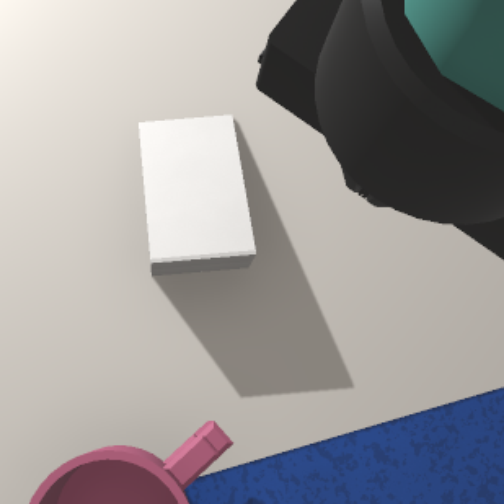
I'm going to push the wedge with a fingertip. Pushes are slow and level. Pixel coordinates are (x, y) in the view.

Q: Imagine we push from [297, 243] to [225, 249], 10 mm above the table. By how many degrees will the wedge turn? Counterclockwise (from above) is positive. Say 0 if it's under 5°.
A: -21
